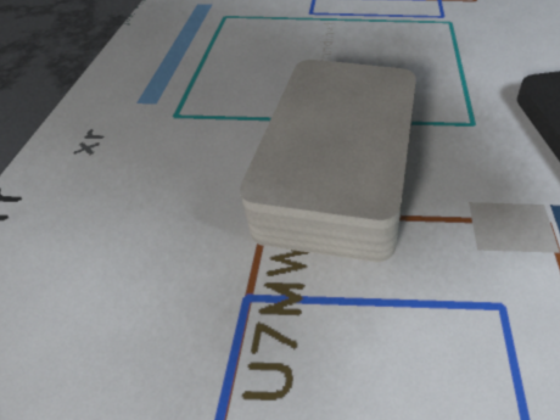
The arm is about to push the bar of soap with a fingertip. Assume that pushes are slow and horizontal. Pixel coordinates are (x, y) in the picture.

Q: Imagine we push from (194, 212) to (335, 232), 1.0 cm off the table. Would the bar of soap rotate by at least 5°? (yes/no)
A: yes

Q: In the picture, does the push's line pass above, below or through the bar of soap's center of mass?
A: Below it

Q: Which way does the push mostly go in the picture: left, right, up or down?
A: right
